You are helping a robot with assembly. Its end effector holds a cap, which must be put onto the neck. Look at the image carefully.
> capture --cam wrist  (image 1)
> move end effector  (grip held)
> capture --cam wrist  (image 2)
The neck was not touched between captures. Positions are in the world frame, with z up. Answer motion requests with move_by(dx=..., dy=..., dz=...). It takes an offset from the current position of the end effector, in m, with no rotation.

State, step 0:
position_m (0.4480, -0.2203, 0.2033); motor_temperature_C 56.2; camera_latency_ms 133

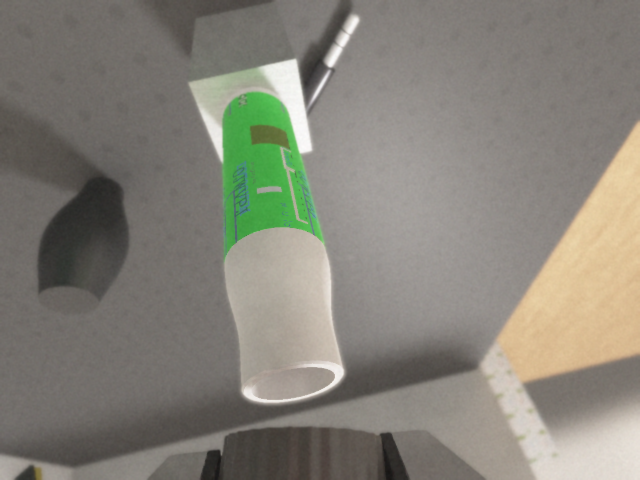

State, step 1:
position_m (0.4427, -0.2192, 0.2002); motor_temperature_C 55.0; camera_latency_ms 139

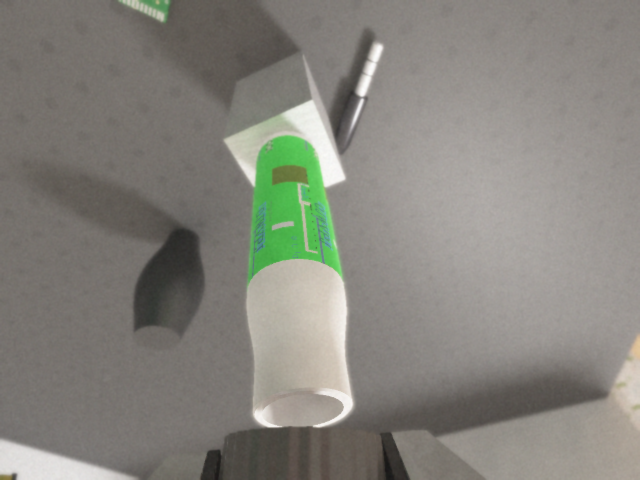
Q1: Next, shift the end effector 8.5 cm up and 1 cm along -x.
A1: move_by(dx=-0.0100, dy=0.0000, dz=0.0850)
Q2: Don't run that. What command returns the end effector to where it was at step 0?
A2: move_by(dx=0.0053, dy=-0.0011, dz=0.0031)
